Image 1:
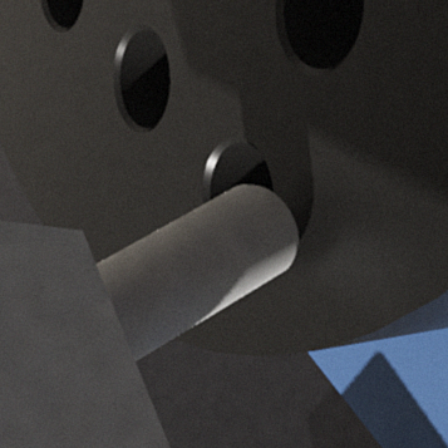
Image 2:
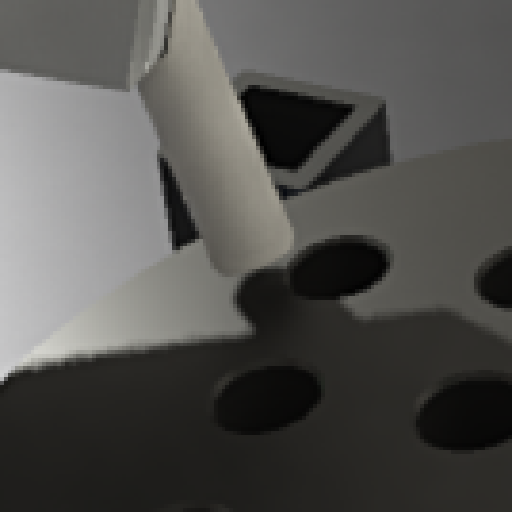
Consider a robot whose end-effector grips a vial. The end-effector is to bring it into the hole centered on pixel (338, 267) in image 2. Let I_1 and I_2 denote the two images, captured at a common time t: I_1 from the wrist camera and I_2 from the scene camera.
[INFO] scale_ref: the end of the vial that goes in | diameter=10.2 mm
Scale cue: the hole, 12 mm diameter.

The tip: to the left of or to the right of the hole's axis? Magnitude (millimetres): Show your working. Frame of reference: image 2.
Tip at (256, 258), hole at (338, 267)
Gap along the axis ≈ 3.0 mm
Pushed straight in, it lands at (262, 279)
Its miss has a component of 76.7 px left
Scale that way ≈ 8.51 px/mm
Offset = 76.7 / 8.51 = 9.0 mm
=> Left, 9.0 mm

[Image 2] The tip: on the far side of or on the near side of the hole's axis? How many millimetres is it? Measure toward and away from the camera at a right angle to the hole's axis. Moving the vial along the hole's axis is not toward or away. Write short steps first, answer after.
Image 2: tip at (256, 258), hole at (338, 267)
Image 1: tip at (264, 226), hole at (236, 196)
Let g be the gap along the axis, d the offset away from image 2's camera, and s the offset to the right in image 2
s ≈ -9.0 mm
In image 2 it looks 3.2 mm out along the axis: 0.84 g + 0.54 d + 0.01 s = 3.2
In image 1 it looks 3.4 mm across the axis (down is positive): 0.97 d - 0.23 s = 3.4
Solving: g = 3.0 mm, d = 1.4 mm
=> Far side, 1.4 mm

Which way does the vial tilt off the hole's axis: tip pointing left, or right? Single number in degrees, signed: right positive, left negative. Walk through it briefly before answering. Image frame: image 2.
Tip at (256, 258)
20 mm back along its center line: (190, 102)
If it were straight, that would be at (219, 110)
The difference has a component of 27.2 px left
At about 8.71 px/mm, that's 27.2 / 8.71 = 3.1 mm
Its back end leans asin(3.1 / 20) = 9° that way, so its tip points right
=> 9

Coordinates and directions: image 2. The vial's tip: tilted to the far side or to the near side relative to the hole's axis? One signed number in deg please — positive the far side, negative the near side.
-17

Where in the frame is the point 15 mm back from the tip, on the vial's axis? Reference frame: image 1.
(160, 286)

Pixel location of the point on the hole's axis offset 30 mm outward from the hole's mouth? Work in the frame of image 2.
(285, 42)

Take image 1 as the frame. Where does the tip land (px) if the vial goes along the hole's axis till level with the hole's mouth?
(287, 223)
